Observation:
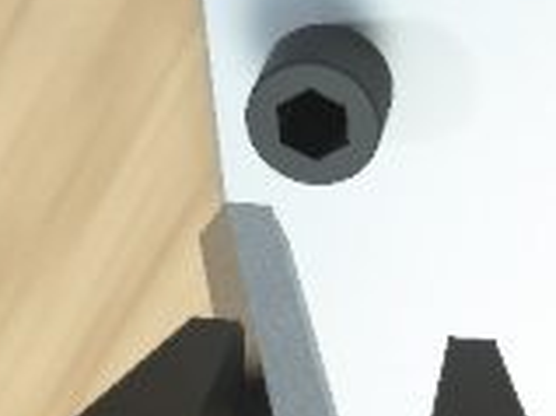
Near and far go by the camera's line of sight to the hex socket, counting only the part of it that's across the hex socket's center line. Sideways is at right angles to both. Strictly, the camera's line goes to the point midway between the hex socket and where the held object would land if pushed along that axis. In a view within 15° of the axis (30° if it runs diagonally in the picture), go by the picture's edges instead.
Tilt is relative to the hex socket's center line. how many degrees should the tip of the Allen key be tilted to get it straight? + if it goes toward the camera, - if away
+8°

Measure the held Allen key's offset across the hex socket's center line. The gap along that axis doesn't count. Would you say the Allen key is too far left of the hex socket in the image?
Yes

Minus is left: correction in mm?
2.1 mm

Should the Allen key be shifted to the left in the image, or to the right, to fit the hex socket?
It should be shifted to the right.

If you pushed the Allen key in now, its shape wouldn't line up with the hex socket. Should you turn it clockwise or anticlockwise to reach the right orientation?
Turn it clockwise.

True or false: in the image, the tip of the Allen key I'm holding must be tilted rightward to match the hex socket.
True

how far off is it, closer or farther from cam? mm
closer, 1.4 mm

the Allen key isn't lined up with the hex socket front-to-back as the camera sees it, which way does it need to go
back, away from the camera
